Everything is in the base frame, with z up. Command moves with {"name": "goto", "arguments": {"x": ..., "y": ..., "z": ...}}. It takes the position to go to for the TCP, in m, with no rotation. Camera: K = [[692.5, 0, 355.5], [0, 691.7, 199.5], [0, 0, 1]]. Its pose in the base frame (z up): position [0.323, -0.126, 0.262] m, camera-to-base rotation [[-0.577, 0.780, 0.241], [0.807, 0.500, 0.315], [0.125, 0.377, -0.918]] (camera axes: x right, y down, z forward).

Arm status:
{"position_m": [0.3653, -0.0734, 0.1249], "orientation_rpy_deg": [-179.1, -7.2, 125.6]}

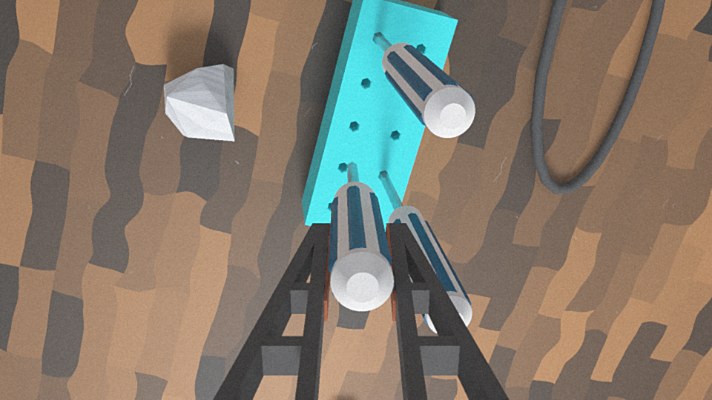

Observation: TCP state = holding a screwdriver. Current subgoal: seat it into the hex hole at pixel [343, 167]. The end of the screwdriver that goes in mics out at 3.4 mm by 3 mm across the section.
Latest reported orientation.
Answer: [-179.1, -7.2, 125.6]

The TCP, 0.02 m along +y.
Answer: {"name": "goto", "arguments": {"x": 0.3653, "y": -0.0534, "z": 0.1249}}
